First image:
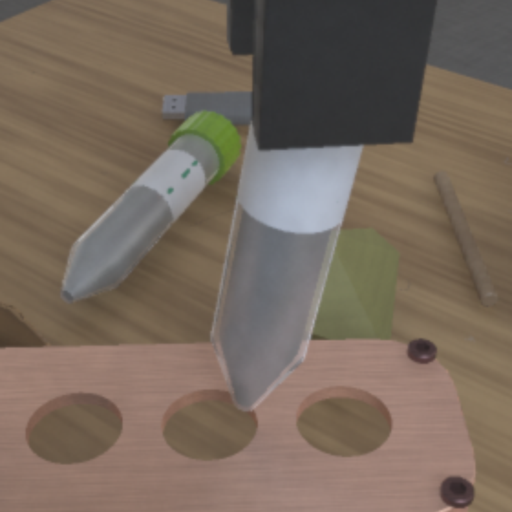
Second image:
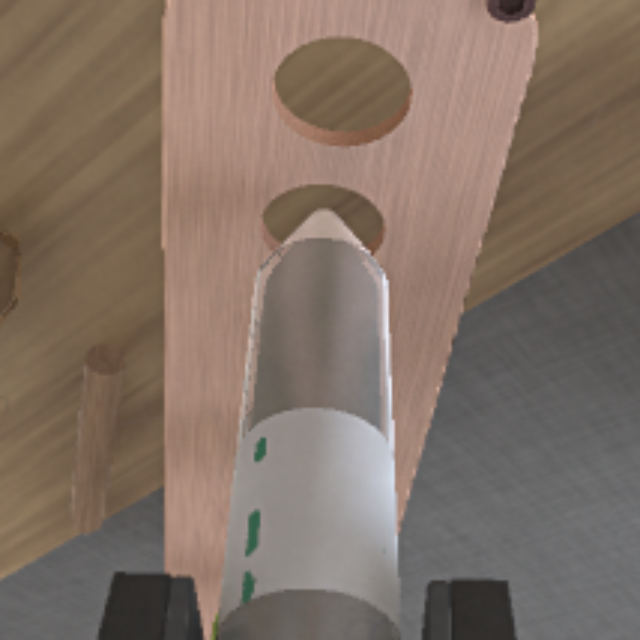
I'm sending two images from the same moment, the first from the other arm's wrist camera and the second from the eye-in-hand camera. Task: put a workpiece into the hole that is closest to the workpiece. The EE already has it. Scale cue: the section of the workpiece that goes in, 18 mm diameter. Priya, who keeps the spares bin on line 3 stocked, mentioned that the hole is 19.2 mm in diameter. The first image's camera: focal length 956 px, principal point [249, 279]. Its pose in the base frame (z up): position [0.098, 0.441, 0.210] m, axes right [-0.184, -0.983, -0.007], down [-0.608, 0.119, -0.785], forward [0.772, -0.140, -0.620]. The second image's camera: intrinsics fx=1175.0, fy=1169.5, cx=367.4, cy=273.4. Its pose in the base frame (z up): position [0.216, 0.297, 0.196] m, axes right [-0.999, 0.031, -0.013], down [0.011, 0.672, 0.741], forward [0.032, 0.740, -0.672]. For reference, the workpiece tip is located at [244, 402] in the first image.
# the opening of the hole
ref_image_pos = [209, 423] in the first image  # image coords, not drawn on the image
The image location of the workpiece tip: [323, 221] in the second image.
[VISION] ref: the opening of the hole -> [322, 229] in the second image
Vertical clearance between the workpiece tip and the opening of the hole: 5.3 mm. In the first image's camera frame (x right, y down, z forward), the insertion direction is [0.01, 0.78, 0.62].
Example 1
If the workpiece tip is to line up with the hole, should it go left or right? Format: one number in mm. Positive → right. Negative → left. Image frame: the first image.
-7.1
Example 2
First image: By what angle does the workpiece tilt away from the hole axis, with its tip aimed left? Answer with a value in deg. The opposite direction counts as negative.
10
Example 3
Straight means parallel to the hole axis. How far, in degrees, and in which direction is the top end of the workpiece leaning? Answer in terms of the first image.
10° to the right
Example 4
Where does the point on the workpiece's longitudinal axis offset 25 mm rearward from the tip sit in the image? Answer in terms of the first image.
[267, 305]
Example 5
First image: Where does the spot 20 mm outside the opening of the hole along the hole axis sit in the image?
[205, 349]
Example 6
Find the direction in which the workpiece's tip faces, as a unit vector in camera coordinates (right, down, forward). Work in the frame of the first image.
[-0.16, 0.78, 0.61]
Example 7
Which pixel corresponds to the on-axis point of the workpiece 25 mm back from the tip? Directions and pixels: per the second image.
[319, 333]
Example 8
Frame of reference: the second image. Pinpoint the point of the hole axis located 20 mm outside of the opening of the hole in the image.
[317, 330]
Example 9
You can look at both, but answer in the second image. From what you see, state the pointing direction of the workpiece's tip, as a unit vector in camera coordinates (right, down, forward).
[-0.01, -0.62, 0.79]
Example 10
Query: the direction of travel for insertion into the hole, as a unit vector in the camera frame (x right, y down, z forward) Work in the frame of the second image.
[0.01, -0.74, 0.67]
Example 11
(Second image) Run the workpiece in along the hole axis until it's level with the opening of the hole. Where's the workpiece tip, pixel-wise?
[325, 196]
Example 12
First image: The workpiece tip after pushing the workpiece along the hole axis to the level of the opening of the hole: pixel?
[245, 421]
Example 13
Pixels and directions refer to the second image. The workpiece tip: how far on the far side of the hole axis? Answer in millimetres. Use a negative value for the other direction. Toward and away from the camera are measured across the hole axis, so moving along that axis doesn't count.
-7.1
